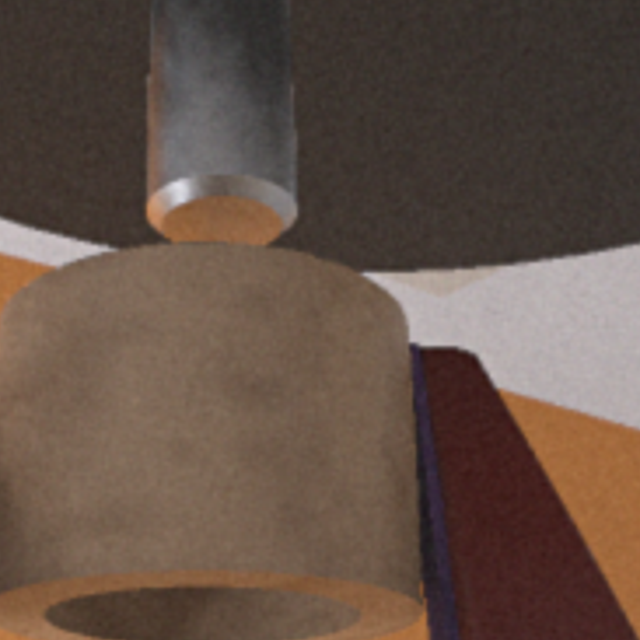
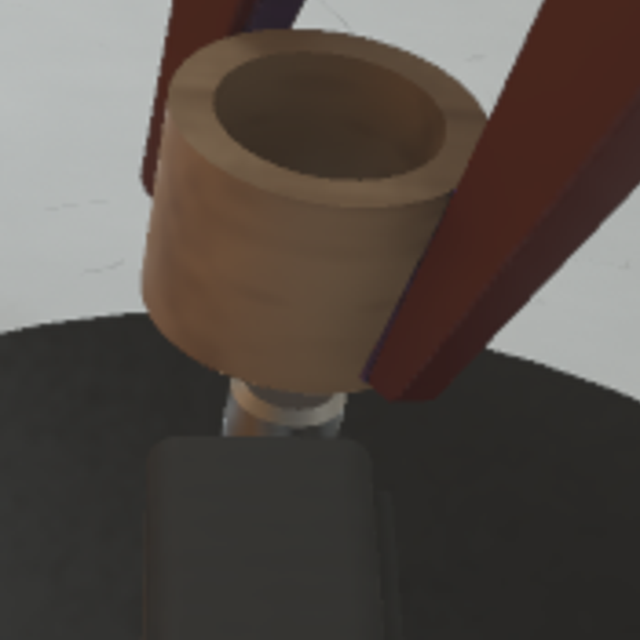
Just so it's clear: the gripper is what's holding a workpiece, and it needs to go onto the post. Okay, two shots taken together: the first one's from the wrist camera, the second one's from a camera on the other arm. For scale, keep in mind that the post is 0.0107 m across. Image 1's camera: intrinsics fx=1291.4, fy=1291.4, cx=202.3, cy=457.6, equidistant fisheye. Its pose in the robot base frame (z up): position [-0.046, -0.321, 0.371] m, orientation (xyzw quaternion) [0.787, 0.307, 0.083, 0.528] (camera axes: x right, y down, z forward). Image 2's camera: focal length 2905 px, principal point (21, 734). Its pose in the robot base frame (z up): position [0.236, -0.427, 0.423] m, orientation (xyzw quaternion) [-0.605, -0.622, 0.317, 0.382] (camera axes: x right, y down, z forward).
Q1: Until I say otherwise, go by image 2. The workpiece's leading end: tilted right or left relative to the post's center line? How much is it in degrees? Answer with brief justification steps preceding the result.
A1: Leading end at (293, 301)
10 mm back along its center line: (311, 208)
If it were straight, that would be at (311, 208)
The difference has a component of 0.1 px left
At about 11.38 px/mm, that's 0.1 / 11.38 = 0.0 mm
Its back end leans asin(0.0 / 10) = 0° that way
=> 0°
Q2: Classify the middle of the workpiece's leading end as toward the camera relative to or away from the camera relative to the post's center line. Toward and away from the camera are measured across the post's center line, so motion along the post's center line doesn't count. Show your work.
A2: Image 2: leading end at (293, 301), post at (289, 381)
Image 1: leading end at (203, 334), post at (222, 225)
Let g be the gap along the axis, d the offset away from image 2's camera, and s the offset to the right in image 2
s ≈ -1.1 mm
In image 2 it looks 7.2 mm out along the axis: 0.81 g + 0.59 d = 7.2
In image 1 it looks 7.4 mm out along the axis: 0.88 g - 0.34 d - 0.33 s = 7.4
Solving: g = 8.3 mm, d = 0.8 mm
=> away
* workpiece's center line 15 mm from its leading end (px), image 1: (202, 548)
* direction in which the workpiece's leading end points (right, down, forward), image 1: [0.00, -0.95, 0.31]
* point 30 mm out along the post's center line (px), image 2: (346, 101)
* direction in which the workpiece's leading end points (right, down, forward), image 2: [-0.09, 0.71, 0.70]
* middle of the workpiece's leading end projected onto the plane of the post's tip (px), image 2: (278, 374)
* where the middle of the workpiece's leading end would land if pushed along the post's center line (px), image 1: (203, 227)
